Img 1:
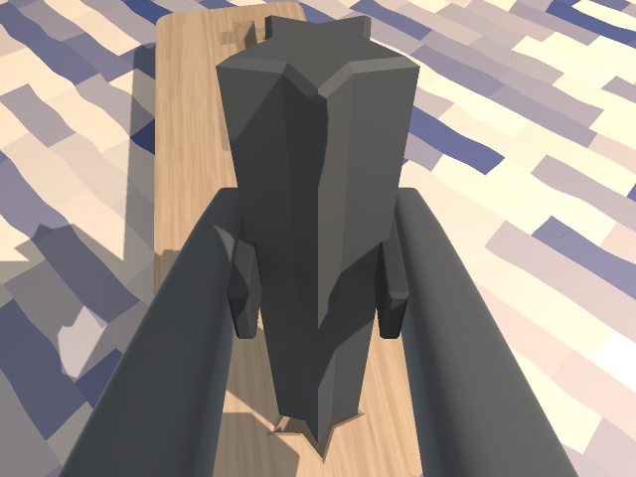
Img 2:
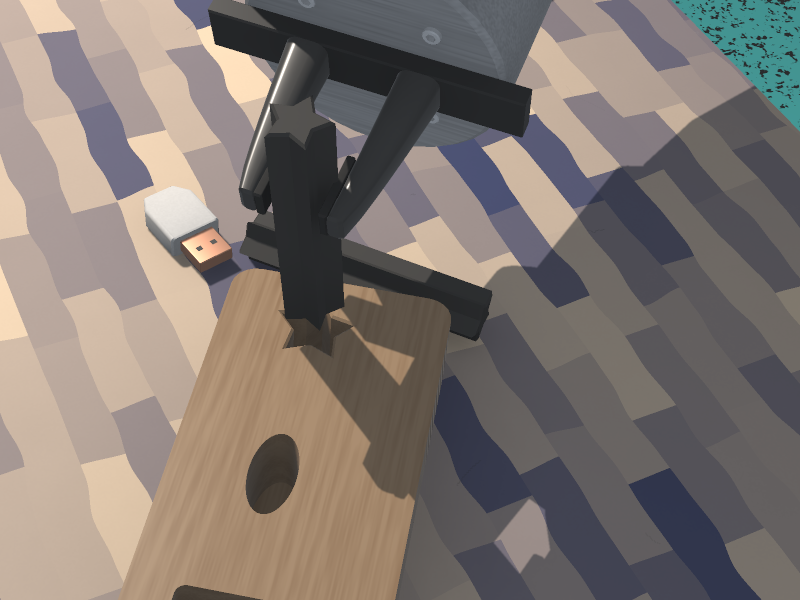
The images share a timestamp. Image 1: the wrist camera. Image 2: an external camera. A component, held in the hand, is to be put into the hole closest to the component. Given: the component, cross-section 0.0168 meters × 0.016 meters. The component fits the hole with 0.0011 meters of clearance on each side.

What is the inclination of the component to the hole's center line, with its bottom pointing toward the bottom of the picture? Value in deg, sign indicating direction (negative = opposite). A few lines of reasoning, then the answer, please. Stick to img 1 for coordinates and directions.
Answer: Bottom at (318, 403)
50 mm back along its center line: (318, 261)
If it were straight, that would be at (318, 315)
The difference has a component of 56.3 px toward the top of the picture
At about 6.93 px/mm, that's 56.3 / 6.93 = 8.1 mm
Its upper end leans asin(8.1 / 50) = 9° that way, so its bottom points toward the bottom of the picture
Answer: 9
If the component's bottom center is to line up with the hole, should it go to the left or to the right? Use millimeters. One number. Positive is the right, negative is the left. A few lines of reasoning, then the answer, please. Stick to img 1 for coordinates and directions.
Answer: Bottom at (318, 403), hole at (313, 407)
Gap along the axis ≈ 7.7 mm
Pushed straight in, it lands at (318, 410)
Its miss has a component of 5.0 px to the right
Scale that way ≈ 4.21 px/mm
Offset = 5.0 / 4.21 = 1.2 mm
Answer: -1.2
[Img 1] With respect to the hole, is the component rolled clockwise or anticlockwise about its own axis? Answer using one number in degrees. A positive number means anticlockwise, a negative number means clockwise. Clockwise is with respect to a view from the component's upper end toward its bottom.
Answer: -11
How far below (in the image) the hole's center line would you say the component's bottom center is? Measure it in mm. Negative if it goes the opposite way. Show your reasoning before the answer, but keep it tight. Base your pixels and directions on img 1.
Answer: Bottom at (318, 403), hole at (313, 407)
Gap along the axis ≈ 7.7 mm
Pushed straight in, it lands at (318, 410)
Its miss has a component of 3.1 px toward the bottom of the picture
Scale that way ≈ 4.44 px/mm
Offset = 3.1 / 4.44 = 0.7 mm
Answer: 0.7
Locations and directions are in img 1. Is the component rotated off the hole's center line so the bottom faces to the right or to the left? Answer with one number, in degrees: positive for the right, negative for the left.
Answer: 0
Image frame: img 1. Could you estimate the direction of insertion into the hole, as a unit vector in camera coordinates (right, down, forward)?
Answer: [0.00, 0.54, 0.84]
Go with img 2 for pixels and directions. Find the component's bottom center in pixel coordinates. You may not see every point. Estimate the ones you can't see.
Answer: (313, 306)
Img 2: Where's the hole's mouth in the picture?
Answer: (315, 327)
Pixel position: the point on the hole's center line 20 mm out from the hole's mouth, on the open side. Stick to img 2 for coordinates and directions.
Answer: (316, 279)
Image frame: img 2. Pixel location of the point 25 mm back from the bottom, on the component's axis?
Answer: (308, 255)
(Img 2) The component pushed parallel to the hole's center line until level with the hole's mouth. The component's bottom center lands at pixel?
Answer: (312, 324)
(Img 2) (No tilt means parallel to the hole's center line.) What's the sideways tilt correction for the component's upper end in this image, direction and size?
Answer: Right, 4°
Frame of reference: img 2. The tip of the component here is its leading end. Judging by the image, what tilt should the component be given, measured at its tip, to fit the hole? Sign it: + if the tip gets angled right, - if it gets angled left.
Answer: -4°
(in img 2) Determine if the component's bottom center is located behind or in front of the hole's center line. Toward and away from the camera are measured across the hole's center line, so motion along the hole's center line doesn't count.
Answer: behind
